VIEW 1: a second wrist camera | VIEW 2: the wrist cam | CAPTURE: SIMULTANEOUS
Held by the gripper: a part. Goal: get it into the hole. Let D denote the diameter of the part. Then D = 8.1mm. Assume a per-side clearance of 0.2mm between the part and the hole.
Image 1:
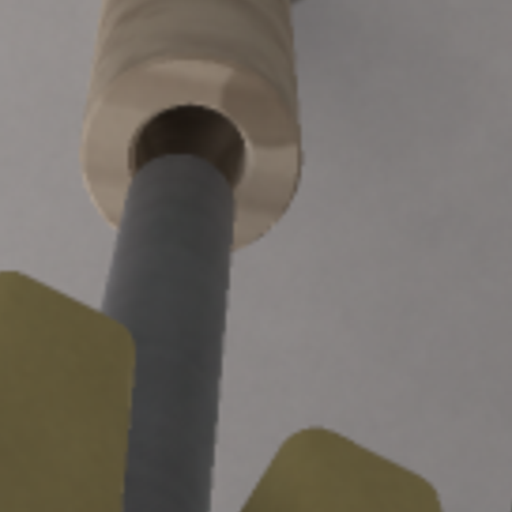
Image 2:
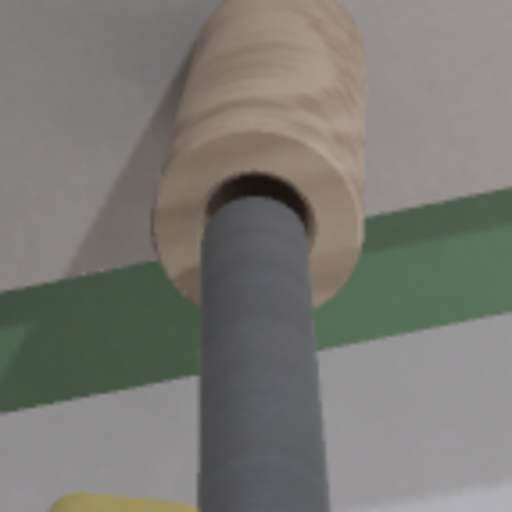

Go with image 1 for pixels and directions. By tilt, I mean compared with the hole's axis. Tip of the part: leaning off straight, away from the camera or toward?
Away
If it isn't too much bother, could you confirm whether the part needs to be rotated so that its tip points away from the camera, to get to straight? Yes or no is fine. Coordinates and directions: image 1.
No
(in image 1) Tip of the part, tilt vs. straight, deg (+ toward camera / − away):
-7.1°
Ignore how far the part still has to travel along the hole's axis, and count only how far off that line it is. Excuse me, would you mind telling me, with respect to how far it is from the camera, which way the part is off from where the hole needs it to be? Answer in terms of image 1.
Too far from the camera
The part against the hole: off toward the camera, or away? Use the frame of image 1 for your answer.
away
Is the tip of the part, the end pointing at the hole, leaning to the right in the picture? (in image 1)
Yes
